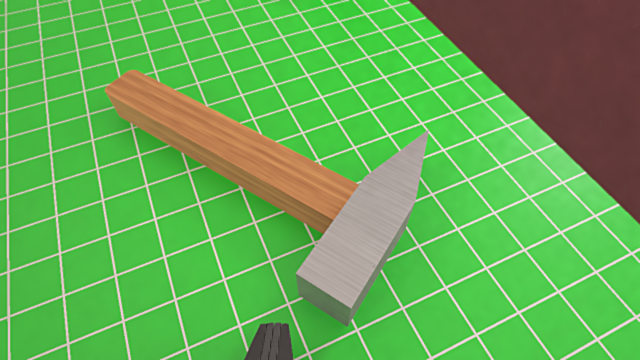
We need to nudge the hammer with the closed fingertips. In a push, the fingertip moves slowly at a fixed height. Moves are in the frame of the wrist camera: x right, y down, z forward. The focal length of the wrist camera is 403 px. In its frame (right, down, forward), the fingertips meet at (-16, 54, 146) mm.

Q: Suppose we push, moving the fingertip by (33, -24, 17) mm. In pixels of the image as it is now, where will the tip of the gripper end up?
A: (361, 255)

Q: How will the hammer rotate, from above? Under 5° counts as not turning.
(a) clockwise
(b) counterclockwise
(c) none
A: b

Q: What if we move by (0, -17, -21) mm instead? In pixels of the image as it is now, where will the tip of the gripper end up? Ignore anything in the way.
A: (267, 299)

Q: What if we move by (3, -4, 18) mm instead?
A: (287, 302)

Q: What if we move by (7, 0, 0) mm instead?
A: (293, 329)
